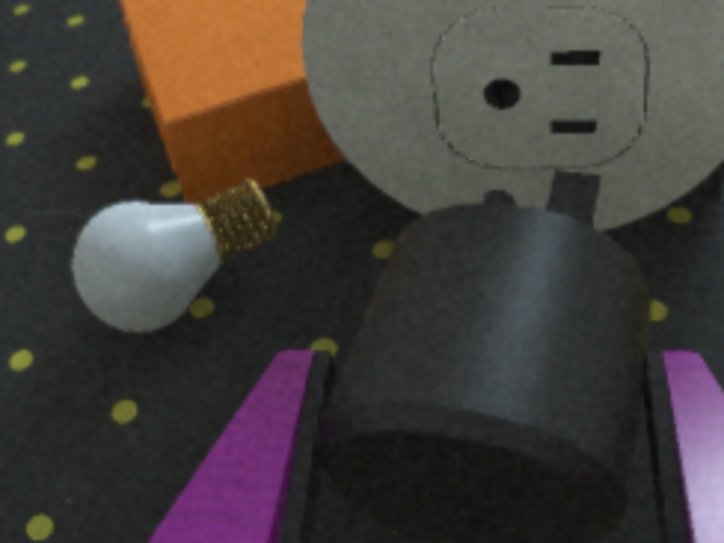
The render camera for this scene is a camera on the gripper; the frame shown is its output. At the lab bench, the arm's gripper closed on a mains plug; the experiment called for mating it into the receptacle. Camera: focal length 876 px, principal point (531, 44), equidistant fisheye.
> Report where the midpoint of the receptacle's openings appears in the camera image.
(540, 93)
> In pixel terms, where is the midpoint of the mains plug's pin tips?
(540, 204)
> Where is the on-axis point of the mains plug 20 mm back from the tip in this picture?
(513, 311)
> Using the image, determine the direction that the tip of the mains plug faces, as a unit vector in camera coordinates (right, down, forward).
[0.18, -0.53, 0.83]
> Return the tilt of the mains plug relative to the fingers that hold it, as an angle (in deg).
11
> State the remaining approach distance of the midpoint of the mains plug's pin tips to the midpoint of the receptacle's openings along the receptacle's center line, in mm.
17 mm
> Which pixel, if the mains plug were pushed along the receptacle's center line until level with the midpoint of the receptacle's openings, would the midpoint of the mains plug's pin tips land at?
(538, 131)
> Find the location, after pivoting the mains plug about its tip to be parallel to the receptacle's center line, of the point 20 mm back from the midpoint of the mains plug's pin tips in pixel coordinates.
(543, 312)
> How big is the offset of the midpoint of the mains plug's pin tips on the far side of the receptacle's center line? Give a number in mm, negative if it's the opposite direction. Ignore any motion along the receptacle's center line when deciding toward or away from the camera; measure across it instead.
7
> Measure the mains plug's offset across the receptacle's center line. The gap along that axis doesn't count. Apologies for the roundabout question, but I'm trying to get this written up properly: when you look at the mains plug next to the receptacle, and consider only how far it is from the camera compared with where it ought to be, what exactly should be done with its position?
Move it closer to the camera
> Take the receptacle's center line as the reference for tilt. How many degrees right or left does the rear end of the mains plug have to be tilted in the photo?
11° right.
